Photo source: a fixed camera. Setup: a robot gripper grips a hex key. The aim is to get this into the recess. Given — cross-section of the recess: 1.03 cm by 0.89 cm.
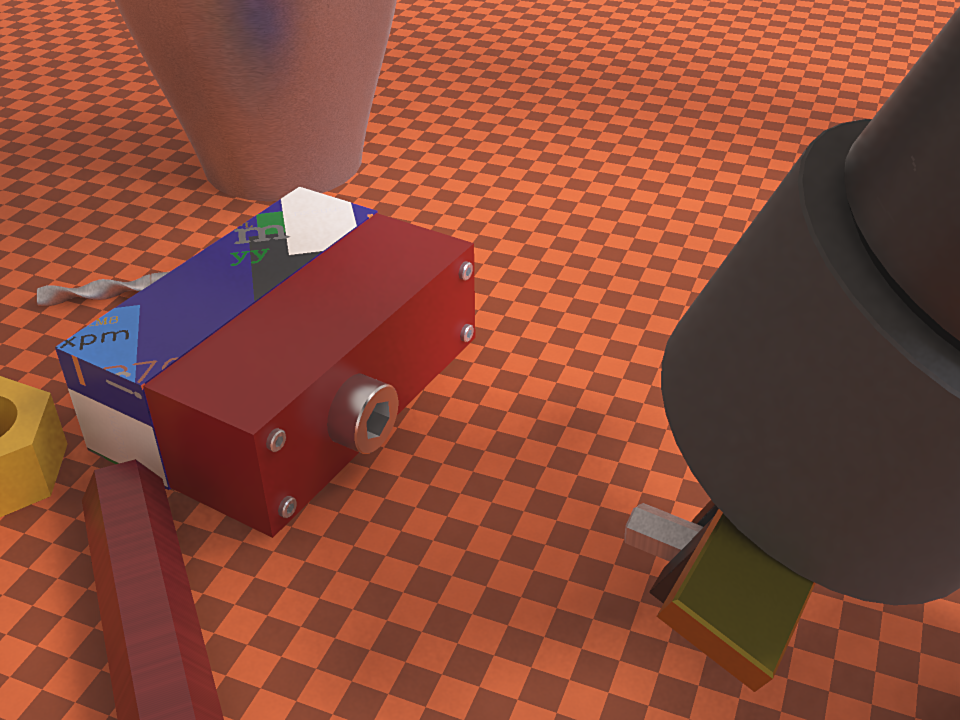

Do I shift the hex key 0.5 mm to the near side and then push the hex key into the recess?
No. That move goes the wrong way. Shift the hex key 0.5 mm to the far side. Then guide it straight in.
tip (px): (631, 521)
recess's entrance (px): (378, 419)
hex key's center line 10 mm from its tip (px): (676, 540)
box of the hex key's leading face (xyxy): [624, 505, 639, 538]
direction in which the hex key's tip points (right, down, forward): [-0.86, -0.31, 0.41]
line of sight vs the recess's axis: 62 degrees
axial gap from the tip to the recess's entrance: 65.2 mm
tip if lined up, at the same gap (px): (631, 523)
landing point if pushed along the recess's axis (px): (377, 418)
